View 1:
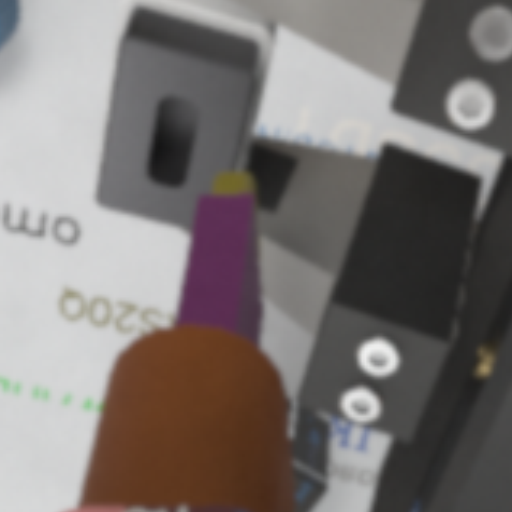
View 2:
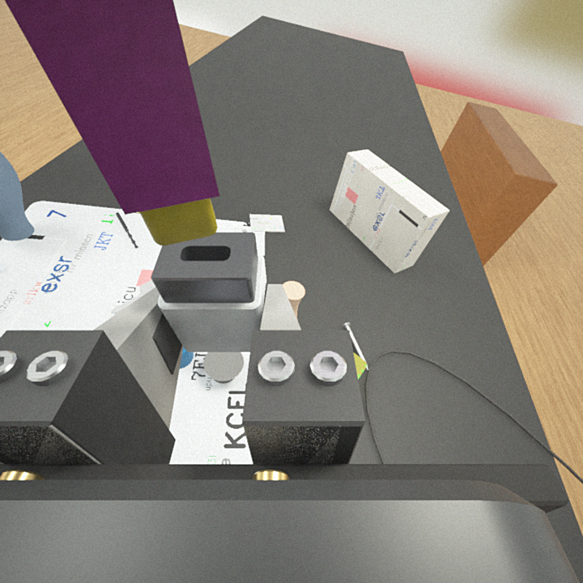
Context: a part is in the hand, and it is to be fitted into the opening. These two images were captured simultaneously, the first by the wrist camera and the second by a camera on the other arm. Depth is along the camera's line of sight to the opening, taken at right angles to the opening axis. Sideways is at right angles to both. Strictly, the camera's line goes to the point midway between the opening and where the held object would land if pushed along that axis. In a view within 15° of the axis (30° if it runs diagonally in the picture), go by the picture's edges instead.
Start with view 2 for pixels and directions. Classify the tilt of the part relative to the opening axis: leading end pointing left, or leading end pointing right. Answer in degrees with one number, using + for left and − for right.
-1.0
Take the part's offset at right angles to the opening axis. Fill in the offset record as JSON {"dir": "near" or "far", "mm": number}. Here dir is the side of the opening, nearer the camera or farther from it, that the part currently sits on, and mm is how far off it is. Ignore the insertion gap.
{"dir": "near", "mm": 8.5}
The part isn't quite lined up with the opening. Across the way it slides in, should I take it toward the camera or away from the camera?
away
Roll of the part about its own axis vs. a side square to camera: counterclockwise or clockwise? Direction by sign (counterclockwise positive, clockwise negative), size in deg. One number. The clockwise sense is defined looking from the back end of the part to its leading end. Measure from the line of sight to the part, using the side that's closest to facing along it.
-7.6
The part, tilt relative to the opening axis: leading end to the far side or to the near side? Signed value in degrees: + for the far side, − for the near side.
0.1
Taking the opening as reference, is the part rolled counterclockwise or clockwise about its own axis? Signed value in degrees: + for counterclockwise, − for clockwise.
17.4
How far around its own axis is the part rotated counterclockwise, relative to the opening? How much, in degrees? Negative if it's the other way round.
17.4
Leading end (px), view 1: [238, 214]
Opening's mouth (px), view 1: [172, 143]
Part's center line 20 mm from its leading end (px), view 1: [223, 321]
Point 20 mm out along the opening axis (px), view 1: [150, 231]
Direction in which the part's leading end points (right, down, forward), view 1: [-0.02, -0.70, 0.71]
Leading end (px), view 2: [186, 232]
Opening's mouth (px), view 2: [205, 253]
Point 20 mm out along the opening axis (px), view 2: [181, 175]
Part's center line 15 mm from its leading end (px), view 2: [155, 151]
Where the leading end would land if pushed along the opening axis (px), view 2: [204, 282]
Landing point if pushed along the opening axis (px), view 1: [247, 153]
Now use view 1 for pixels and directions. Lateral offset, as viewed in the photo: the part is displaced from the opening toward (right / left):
Right
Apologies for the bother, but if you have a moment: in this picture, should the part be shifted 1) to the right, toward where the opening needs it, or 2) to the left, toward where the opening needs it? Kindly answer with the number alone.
2
